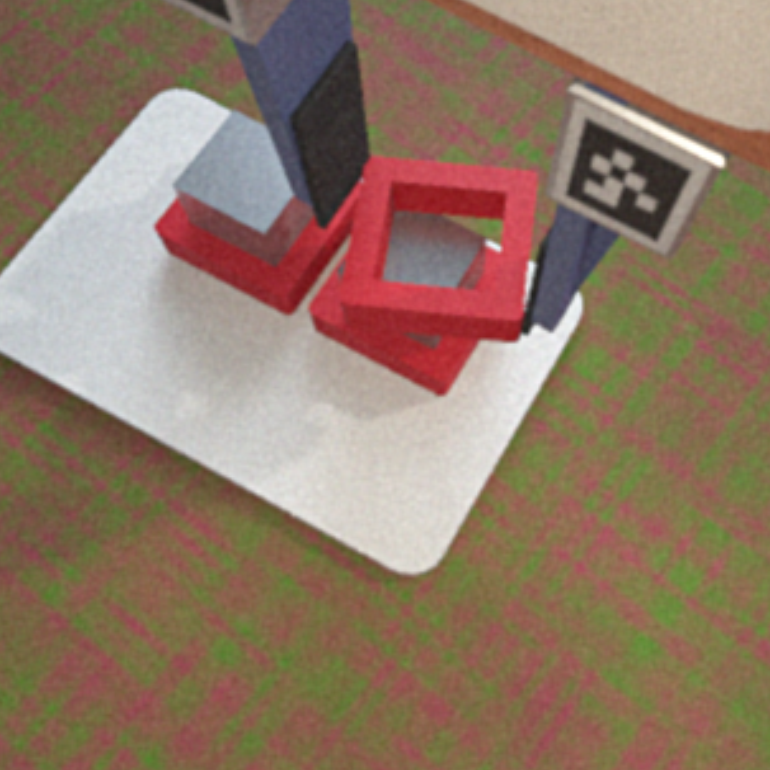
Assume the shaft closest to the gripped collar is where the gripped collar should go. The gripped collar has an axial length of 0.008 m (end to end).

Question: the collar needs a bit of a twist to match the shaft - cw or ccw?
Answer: cw

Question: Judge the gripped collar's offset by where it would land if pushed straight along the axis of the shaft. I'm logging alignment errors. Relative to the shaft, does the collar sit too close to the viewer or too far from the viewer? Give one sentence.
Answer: It sits too close to the viewer.

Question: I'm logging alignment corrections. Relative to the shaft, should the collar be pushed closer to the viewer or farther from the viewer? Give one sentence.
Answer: It should be pushed farther from the viewer.

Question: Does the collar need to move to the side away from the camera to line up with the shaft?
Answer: Yes

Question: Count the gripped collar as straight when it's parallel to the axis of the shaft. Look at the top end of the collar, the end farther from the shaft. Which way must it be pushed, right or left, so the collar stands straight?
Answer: Right

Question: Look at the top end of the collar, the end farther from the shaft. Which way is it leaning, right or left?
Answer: Left

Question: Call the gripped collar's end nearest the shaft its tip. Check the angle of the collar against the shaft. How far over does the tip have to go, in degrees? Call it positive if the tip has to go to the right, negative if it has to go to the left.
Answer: -3°

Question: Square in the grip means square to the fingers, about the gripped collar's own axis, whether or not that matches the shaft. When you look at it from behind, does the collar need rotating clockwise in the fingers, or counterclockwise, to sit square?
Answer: clockwise

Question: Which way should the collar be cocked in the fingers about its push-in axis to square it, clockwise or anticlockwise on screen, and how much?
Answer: clockwise, 22°

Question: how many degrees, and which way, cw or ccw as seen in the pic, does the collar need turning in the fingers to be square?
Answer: 22° cw

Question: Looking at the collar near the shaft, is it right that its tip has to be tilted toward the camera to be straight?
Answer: No

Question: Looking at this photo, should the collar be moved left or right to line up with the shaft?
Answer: It should be moved left.

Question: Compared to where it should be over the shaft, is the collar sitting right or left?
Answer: right

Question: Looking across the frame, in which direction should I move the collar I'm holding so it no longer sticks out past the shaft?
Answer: To the left.
